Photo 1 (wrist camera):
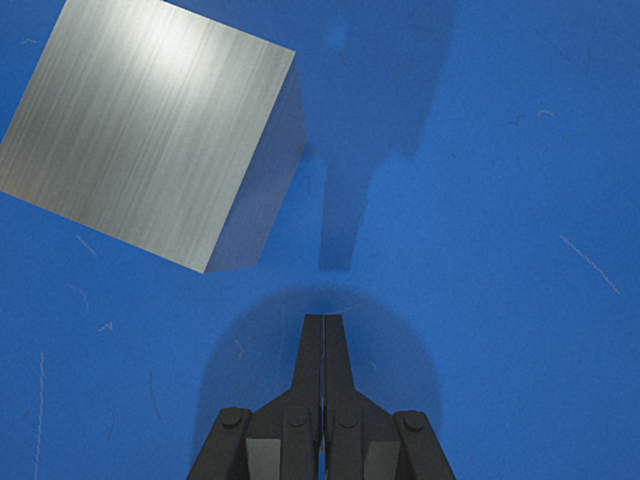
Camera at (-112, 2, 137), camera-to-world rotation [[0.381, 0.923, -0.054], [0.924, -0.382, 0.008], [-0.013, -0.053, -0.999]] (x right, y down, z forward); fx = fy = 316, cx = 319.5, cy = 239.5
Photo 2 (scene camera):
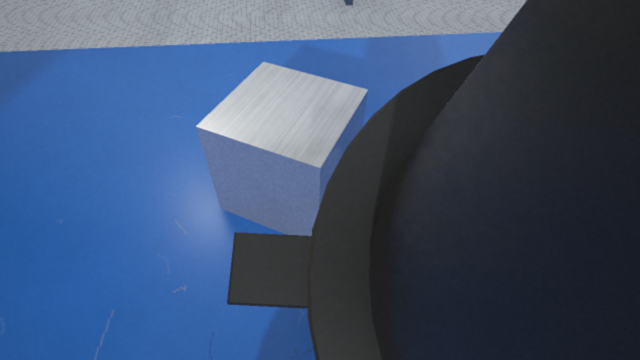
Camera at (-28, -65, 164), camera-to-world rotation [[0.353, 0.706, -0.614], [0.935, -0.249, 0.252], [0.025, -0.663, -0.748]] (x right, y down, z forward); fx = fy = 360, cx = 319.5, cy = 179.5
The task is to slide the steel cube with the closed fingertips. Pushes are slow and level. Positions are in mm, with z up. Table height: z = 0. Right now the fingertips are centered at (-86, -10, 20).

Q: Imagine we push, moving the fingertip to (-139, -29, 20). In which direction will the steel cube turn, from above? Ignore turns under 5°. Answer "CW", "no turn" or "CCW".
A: CW

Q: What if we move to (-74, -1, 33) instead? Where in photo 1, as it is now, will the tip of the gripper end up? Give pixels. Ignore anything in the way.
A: (362, 368)
